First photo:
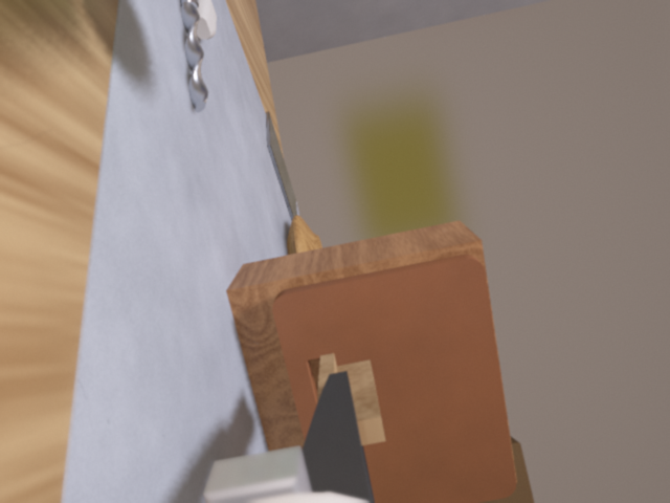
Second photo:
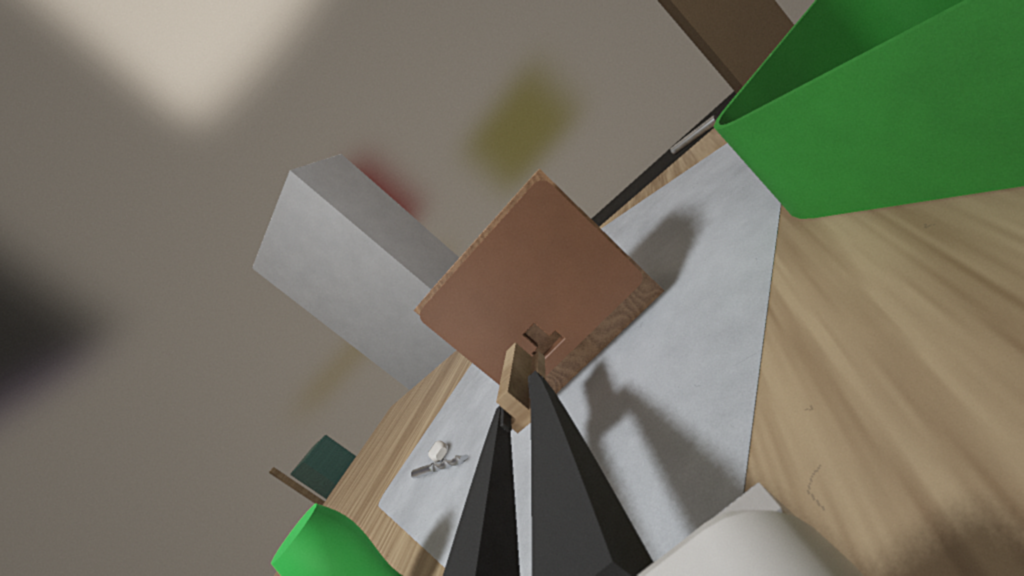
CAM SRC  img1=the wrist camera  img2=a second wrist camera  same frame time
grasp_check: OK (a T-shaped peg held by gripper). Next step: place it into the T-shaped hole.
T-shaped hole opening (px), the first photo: [337, 379]
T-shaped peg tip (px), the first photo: [348, 373]
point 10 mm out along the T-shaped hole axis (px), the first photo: [336, 391]
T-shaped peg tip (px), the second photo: [522, 356]
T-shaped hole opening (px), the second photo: [541, 339]
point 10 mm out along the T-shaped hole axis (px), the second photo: [542, 346]
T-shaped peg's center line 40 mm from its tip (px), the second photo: [518, 397]
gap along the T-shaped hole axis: 18.0 mm
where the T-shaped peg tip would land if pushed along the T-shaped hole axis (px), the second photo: [521, 344]
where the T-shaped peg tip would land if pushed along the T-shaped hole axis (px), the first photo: [347, 353]
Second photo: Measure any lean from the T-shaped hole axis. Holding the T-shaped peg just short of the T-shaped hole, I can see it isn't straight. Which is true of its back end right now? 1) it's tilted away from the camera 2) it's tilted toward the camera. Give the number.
1
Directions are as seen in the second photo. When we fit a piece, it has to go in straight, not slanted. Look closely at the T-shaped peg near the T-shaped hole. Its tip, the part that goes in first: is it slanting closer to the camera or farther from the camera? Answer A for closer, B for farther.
A
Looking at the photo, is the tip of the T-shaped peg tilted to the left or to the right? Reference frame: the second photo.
To the right.
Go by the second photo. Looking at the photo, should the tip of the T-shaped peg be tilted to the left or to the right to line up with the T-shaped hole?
To the left.
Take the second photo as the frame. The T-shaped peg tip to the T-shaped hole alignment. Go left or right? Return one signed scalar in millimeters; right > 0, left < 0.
12.2
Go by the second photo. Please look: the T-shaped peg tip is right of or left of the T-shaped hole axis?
left
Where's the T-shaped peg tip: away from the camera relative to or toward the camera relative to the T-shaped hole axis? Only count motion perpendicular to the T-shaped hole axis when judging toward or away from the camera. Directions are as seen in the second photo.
away
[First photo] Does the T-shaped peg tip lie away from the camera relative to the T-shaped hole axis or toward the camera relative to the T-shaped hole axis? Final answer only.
toward
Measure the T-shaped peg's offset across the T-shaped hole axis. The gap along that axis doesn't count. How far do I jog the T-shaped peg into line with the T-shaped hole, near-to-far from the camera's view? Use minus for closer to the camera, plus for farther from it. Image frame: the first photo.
+11.4 mm
